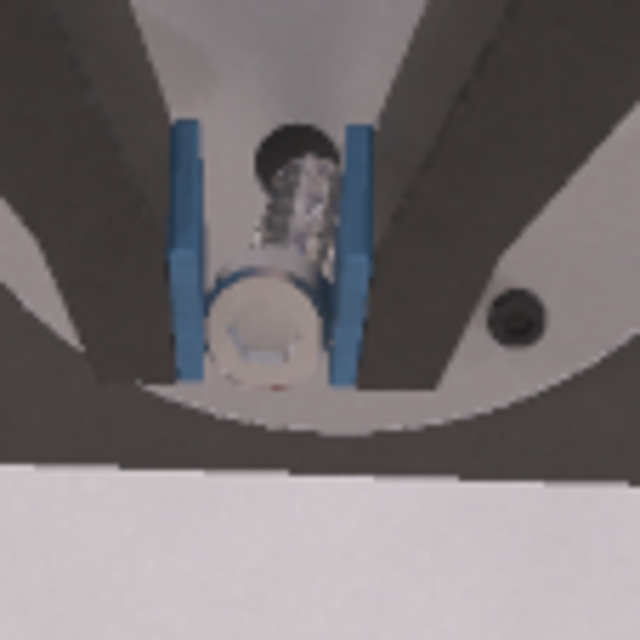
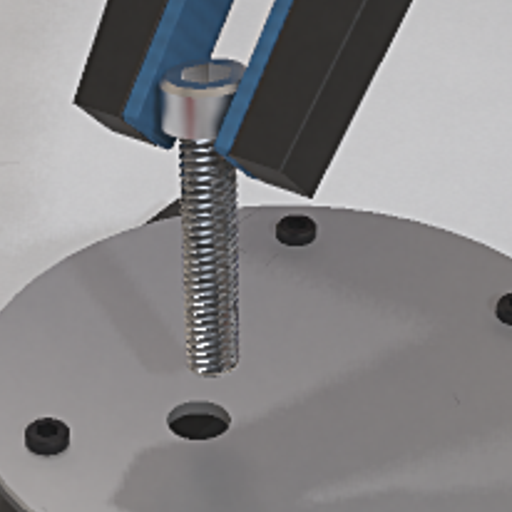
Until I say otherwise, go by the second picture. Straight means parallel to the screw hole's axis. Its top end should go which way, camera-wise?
Toward the camera.
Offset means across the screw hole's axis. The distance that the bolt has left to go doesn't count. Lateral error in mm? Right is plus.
1.3 mm
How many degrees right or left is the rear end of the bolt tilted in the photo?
3° left.
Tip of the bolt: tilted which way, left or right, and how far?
3° to the right
